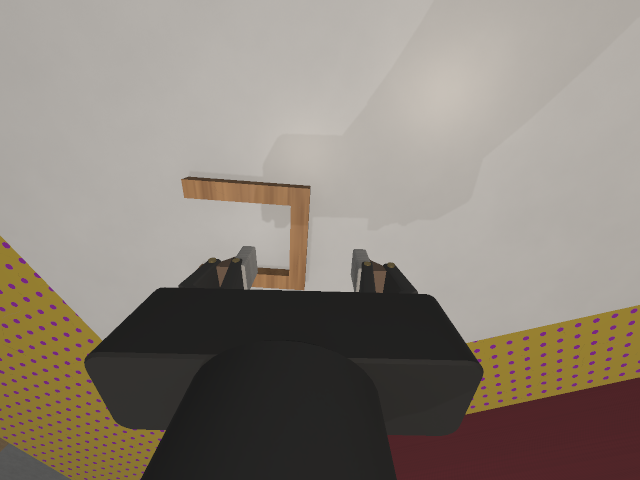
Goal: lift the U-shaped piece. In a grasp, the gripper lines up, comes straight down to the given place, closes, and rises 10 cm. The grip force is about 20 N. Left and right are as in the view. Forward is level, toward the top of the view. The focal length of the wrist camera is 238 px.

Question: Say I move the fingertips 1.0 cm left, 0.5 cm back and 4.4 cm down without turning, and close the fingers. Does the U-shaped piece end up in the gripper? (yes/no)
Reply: yes

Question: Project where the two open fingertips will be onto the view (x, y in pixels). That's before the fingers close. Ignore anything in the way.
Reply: (258, 241) and (335, 243)

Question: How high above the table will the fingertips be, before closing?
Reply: 0.9 cm

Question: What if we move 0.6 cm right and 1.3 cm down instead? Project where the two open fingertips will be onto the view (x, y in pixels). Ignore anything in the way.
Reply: (268, 252) and (357, 254)

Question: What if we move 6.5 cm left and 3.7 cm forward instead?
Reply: (155, 212) and (259, 215)

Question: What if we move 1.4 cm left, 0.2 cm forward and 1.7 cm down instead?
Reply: (244, 247) and (332, 249)

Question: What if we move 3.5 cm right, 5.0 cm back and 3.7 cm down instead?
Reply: (307, 286) and (379, 287)
